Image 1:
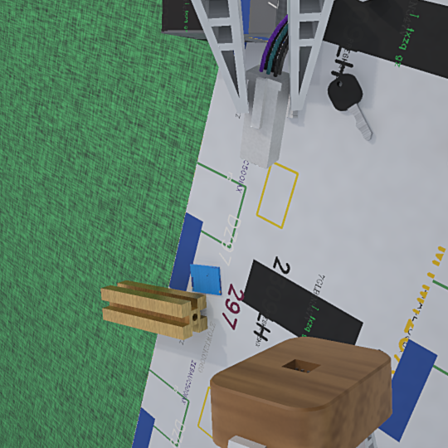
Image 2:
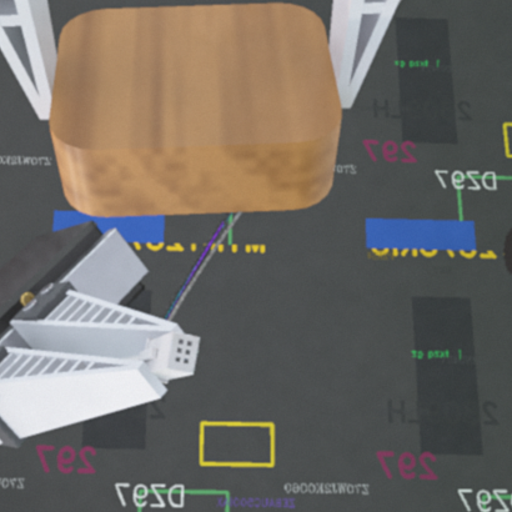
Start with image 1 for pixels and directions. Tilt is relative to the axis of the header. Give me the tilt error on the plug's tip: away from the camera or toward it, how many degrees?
Away from the camera, 31°
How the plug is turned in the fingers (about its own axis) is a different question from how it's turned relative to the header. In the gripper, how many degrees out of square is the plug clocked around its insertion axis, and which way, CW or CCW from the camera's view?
32° CW
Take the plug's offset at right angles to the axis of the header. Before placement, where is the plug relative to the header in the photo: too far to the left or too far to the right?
It's too far to the left.
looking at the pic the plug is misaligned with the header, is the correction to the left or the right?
to the right
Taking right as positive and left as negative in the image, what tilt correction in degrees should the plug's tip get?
10°
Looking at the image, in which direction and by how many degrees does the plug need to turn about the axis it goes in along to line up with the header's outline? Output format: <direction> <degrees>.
clockwise 9
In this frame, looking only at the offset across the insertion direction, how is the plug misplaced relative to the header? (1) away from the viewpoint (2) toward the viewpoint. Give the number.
1
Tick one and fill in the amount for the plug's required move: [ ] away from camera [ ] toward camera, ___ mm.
Toward camera, 0.9 mm
